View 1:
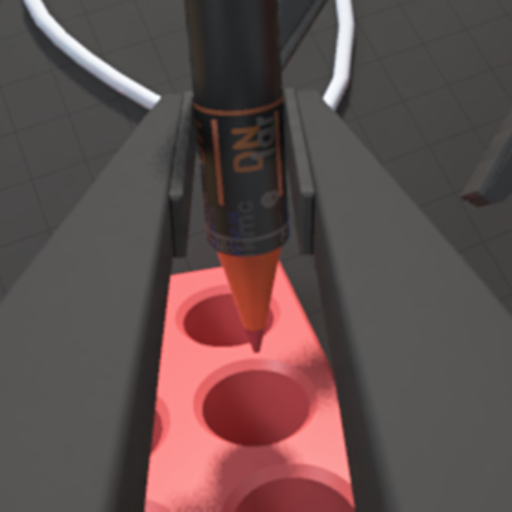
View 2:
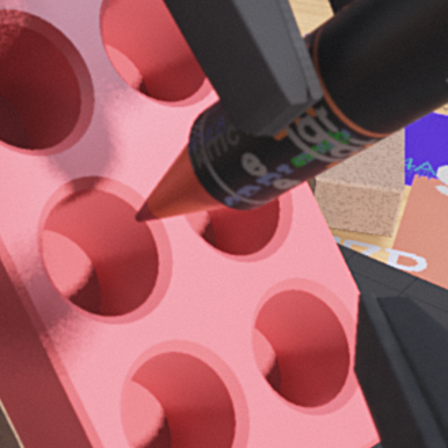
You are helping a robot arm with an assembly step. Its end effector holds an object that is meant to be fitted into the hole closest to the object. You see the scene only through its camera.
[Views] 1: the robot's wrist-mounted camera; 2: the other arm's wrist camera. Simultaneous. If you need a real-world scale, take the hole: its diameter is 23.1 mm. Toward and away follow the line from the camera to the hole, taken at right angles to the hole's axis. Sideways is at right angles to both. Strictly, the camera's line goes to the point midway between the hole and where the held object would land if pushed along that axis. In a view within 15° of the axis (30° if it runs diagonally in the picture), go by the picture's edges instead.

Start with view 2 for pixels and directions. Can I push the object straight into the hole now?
Yes. It's lined up and straight, so slide it straight in.
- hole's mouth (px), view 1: (255, 399)
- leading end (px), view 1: (256, 351)
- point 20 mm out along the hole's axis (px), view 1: (248, 321)
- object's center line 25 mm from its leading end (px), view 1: (248, 244)
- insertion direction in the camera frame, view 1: [0.08, 0.92, 0.39]
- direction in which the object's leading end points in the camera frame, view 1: [0.08, 0.92, 0.38]
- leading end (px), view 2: (138, 217)
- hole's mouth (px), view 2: (107, 249)
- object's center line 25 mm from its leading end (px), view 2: (226, 162)
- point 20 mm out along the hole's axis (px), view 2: (167, 210)
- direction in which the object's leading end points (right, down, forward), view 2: [-0.49, 0.18, 0.85]
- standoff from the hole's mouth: 13.6 mm
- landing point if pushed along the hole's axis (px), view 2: (99, 243)
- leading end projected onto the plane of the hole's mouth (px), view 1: (260, 402)
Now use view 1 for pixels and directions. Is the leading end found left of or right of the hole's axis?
right
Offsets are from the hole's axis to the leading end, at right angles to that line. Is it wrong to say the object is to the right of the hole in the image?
No
